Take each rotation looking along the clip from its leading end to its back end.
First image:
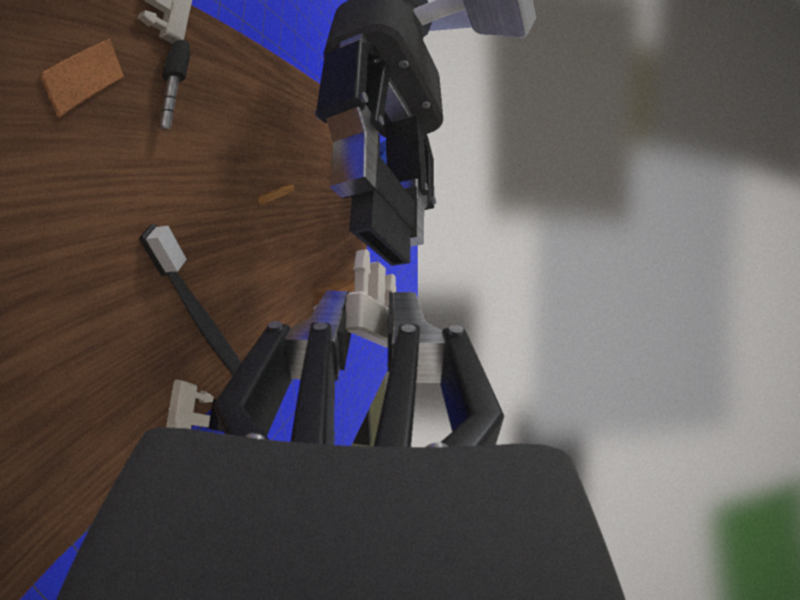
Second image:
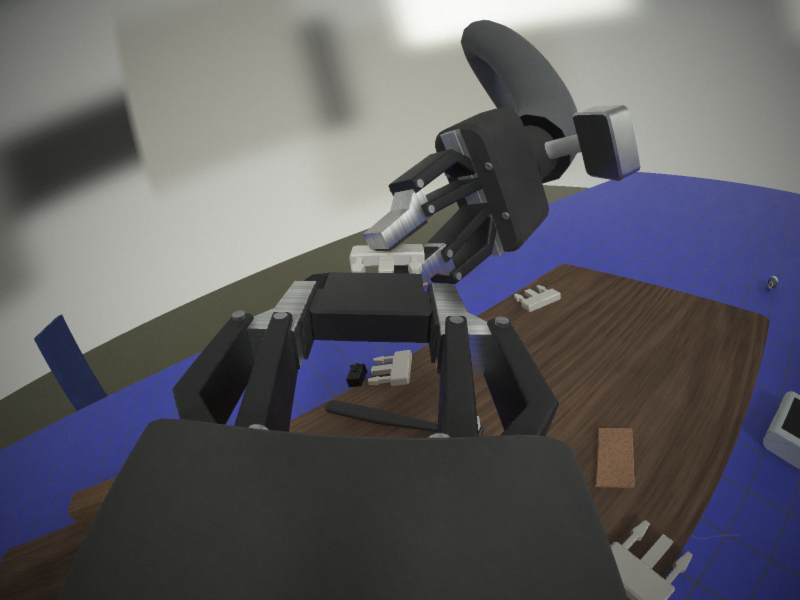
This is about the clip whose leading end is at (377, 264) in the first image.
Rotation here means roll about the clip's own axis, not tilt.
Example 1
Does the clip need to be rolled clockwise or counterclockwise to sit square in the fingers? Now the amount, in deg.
22 degrees counterclockwise
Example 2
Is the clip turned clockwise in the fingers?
yes
